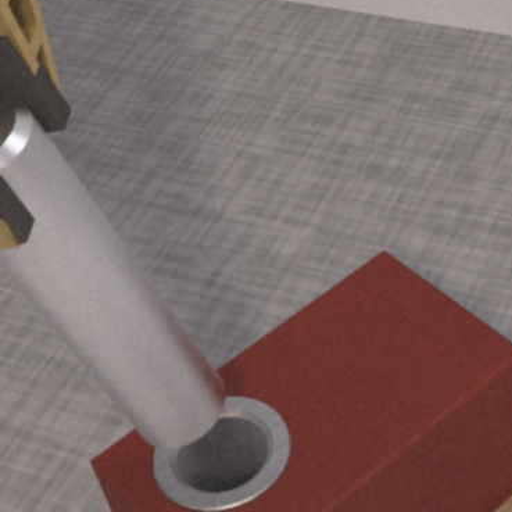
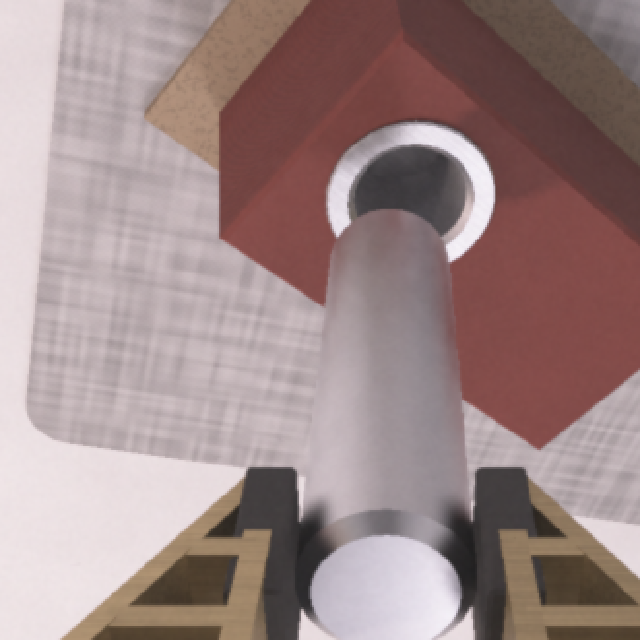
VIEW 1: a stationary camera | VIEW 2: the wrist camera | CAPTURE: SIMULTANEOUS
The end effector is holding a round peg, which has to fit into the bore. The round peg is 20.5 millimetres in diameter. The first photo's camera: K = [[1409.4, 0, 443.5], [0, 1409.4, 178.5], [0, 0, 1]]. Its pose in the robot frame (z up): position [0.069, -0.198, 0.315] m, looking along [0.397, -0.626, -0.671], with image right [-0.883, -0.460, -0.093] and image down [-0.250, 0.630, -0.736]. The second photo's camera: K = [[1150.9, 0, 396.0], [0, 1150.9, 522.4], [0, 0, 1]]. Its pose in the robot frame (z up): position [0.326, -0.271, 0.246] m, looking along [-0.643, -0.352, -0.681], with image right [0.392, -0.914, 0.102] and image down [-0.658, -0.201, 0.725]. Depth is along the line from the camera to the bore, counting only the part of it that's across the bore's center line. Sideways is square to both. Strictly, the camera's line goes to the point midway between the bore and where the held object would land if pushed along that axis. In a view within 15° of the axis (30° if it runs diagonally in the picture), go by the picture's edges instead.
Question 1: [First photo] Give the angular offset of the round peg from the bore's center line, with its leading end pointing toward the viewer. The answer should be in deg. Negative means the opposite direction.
-1
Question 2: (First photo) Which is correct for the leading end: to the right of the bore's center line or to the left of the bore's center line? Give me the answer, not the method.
left
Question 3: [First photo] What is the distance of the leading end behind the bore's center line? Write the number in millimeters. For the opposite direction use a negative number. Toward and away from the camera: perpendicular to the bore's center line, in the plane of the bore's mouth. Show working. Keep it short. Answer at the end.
The first photo: leading end at (185, 411), bore at (221, 450)
The second photo: leading end at (389, 262), bore at (411, 202)
Let g be the gap along the axis, d the offset away from the first photo's camera, and s the offset to the right in the first photo
s ≈ -4.8 mm
In the first photo it looks 10.4 mm out along the axis: 0.63 g + 0.77 d + 0.01 s = 10.4
In the second photo it looks -5.7 mm across the axis (right is positive): 0.97 d + 0.26 s = -5.7
Solving: g = 22.2 mm, d = -4.6 mm
Final answer: -4.6
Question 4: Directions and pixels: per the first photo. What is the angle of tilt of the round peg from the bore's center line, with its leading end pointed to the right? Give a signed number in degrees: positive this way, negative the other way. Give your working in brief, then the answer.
Leading end at (185, 411)
50 mm back along its center line: (78, 272)
If it were straight, that would be at (129, 249)
The difference has a component of 55.5 px to the left
At about 5.36 px/mm, that's 55.5 / 5.36 = 10.4 mm
Its tail end leans asin(10.4 / 50) = 12° that way, so its leading end points to the right
Final answer: 12
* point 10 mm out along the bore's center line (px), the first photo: (212, 423)
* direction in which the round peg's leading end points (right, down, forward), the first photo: [0.28, 0.65, 0.71]
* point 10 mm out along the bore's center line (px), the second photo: (417, 232)
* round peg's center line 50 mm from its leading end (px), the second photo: (388, 411)
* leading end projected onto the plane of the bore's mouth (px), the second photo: (377, 194)
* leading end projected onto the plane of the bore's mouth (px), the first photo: (206, 472)
